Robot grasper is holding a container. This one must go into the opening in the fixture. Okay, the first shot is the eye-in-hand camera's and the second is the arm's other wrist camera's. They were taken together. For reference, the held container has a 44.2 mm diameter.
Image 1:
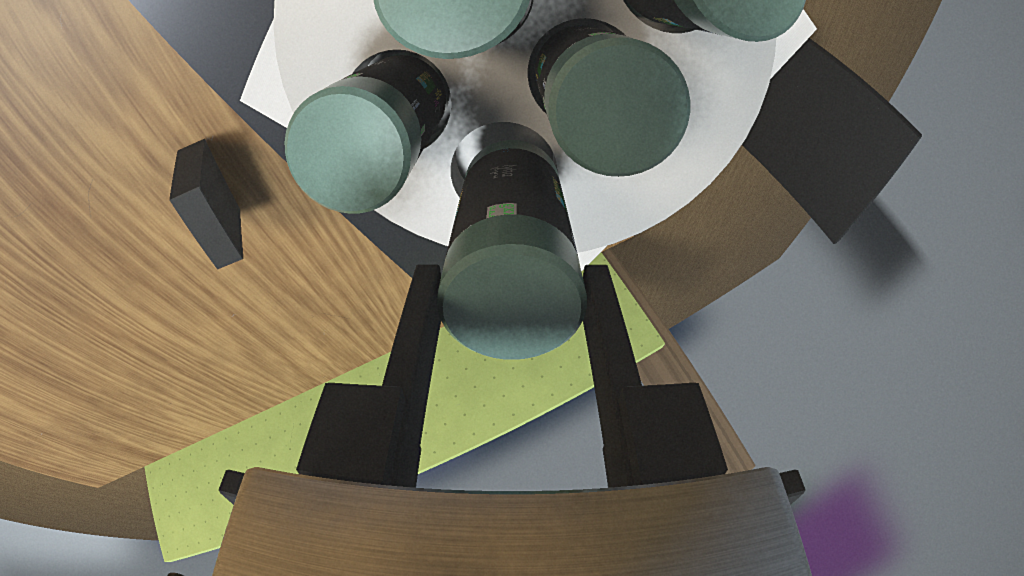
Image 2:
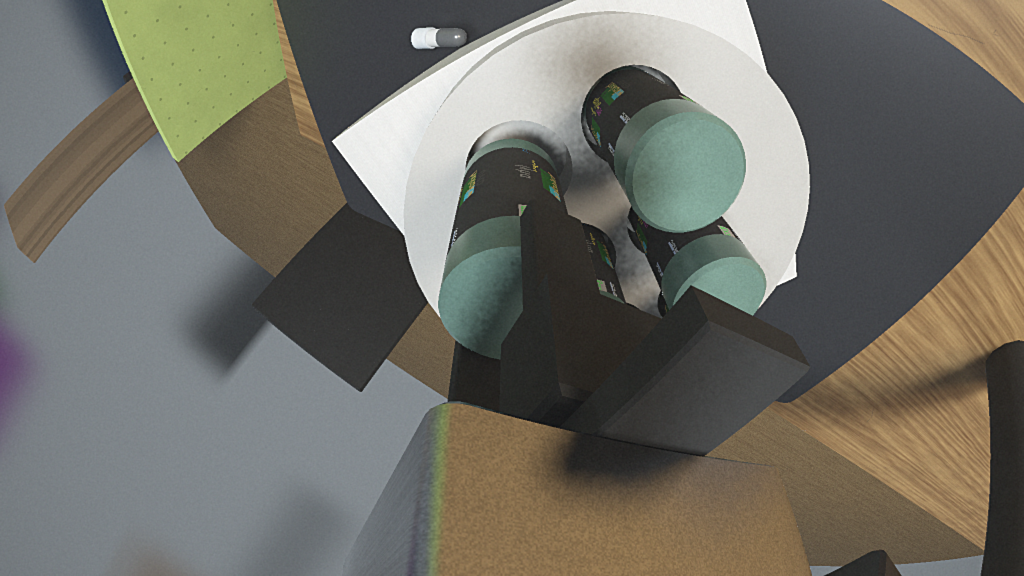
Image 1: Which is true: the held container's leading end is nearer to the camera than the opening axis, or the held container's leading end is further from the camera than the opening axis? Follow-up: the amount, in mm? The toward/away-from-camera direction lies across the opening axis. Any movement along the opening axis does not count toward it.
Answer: Further, 2.4 mm
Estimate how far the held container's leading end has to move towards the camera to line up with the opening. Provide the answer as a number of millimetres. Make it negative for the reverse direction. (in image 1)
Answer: 2.4
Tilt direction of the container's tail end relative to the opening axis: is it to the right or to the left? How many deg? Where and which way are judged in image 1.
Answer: 0 deg
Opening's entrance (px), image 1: (503, 173)
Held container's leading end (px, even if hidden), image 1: (512, 182)
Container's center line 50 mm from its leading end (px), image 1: (512, 236)
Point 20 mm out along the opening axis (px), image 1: (502, 190)
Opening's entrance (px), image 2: (519, 171)
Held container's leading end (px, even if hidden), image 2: (511, 181)
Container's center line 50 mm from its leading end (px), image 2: (511, 236)
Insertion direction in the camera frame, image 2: [-0.01, -0.62, 0.78]
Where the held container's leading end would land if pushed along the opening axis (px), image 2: (510, 176)
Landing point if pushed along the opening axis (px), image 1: (512, 177)
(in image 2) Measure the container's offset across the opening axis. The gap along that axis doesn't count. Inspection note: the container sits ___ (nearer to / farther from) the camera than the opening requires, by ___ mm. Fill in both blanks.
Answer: Farther from, 2.4 mm
